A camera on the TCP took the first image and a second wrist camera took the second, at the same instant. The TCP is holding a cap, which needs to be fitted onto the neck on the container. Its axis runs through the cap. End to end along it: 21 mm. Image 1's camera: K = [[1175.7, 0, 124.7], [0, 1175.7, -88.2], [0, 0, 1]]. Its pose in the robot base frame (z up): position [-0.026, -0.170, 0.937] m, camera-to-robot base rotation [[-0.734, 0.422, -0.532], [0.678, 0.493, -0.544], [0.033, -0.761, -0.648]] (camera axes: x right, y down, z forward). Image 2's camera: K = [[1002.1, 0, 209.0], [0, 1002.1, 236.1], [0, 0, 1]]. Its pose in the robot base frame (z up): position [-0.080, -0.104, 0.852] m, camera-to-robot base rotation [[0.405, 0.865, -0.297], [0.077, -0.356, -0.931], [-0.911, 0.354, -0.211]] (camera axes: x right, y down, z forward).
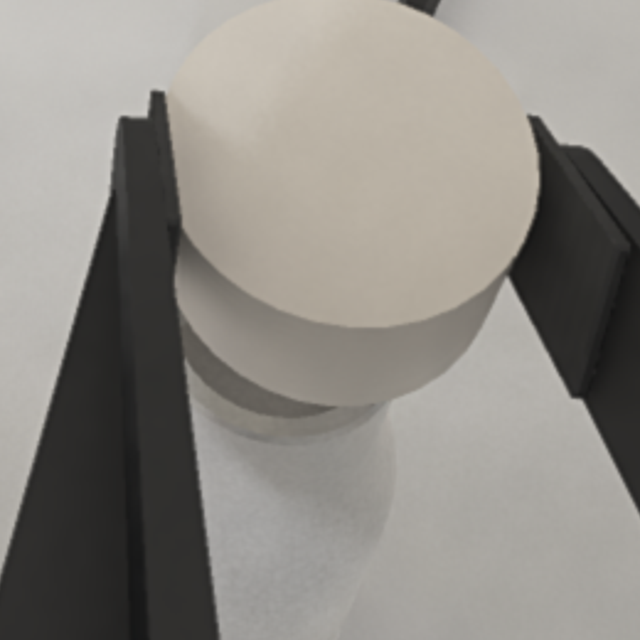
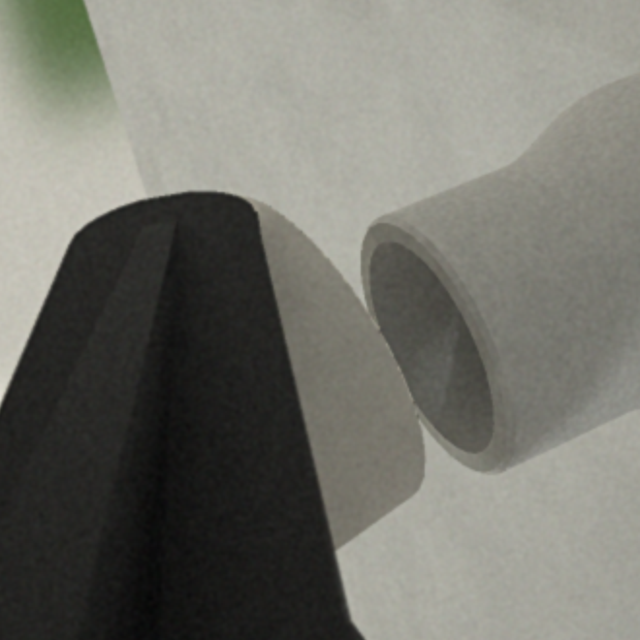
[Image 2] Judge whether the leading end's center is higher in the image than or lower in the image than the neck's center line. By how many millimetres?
4.9 mm higher

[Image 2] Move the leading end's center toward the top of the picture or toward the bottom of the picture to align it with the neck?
Down

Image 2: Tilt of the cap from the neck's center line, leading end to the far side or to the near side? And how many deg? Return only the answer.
5 degrees to the far side

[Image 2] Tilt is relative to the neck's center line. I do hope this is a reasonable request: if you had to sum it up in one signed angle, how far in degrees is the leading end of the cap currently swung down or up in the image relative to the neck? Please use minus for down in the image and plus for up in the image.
+9°
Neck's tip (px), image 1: [277, 314]
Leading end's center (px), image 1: [326, 237]
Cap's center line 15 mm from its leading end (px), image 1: [339, 173]
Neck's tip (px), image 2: [426, 346]
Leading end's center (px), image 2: [310, 347]
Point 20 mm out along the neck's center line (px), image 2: [263, 417]
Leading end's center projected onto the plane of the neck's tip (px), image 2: [409, 305]
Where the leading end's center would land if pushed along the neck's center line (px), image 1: [311, 297]
